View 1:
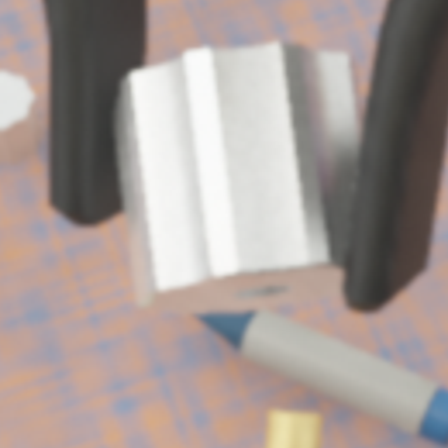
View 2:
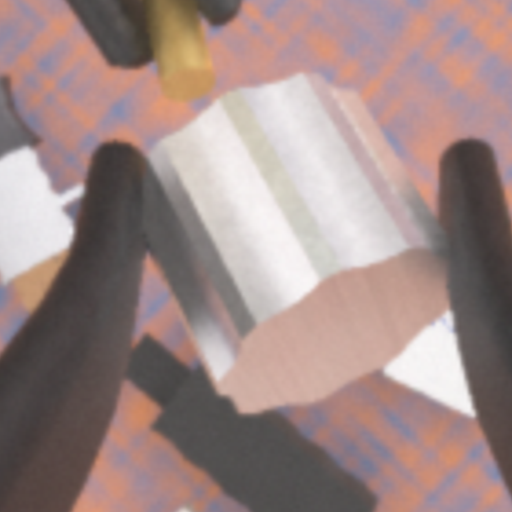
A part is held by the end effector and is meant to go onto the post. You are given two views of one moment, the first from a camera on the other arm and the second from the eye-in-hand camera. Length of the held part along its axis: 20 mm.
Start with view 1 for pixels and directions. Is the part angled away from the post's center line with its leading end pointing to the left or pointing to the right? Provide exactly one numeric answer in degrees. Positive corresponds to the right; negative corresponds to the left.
11.8
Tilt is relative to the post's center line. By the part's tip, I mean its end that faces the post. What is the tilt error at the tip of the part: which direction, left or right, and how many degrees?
Right, 11.8°
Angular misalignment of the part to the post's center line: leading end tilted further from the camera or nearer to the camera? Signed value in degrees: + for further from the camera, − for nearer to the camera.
-5.7
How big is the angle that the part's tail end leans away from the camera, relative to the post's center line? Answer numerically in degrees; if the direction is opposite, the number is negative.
5.7
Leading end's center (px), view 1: [262, 291]
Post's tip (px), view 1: [295, 413]
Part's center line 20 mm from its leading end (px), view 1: [236, 87]
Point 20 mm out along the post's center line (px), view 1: [312, 205]
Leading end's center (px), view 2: [246, 158]
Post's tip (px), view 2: [188, 85]
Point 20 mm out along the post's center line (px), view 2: [228, 256]
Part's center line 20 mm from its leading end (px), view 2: [343, 333]
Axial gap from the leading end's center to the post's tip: 11.3 mm
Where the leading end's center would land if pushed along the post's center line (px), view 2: [222, 64]
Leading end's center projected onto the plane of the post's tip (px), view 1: [253, 409]
